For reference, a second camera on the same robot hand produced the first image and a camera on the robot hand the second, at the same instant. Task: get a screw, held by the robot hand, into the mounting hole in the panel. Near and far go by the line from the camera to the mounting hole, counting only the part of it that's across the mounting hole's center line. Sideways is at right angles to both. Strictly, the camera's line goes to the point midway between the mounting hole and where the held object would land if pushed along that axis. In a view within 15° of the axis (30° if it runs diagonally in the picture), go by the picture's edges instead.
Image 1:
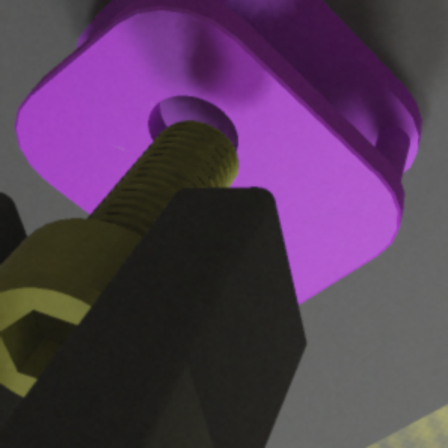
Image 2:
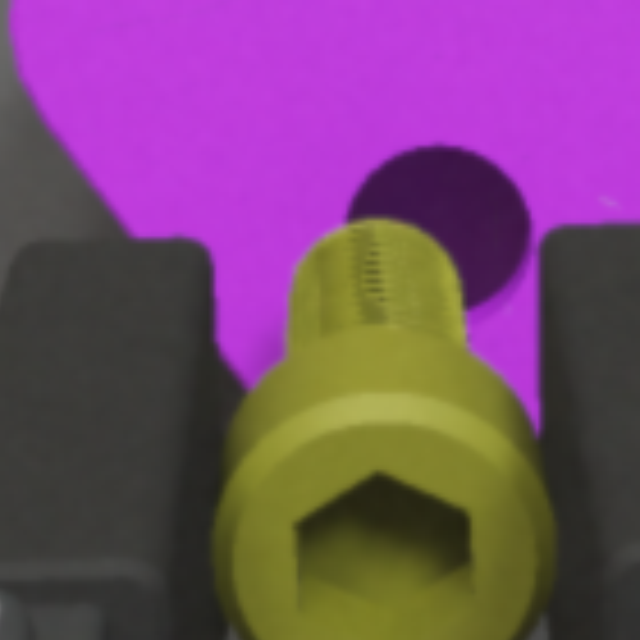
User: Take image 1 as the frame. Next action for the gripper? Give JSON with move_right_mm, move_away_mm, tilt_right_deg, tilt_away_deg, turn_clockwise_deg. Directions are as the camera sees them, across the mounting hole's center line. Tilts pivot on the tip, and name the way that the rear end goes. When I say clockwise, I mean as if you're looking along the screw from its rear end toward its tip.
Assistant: {"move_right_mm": -1.8, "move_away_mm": 3.7, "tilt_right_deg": 4, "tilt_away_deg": 5, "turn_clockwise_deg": 0}
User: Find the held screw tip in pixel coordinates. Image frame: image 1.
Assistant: (198, 155)
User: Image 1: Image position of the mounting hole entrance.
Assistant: (193, 133)
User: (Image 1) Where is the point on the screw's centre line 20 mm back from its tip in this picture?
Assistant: (132, 243)
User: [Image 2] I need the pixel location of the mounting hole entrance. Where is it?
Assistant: (438, 239)
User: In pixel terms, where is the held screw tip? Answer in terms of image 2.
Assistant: (376, 300)
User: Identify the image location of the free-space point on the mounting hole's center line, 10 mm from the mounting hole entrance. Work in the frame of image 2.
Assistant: (440, 272)
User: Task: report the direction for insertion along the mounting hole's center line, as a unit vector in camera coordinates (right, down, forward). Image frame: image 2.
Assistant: [0.01, -0.24, 0.97]
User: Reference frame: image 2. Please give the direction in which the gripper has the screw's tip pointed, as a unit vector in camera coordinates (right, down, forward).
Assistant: [-0.01, -0.34, 0.94]
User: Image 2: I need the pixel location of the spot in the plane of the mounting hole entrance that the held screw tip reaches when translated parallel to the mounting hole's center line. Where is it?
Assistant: (377, 272)
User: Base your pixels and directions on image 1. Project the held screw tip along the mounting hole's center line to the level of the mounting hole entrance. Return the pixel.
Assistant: (218, 120)
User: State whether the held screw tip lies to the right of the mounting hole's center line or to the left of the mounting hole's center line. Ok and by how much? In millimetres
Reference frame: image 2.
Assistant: 3.6 mm left
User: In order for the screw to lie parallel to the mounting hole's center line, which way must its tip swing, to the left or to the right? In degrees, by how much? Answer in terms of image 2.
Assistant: 1 deg right
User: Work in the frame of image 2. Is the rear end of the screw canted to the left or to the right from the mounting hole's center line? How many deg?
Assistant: 1 deg right
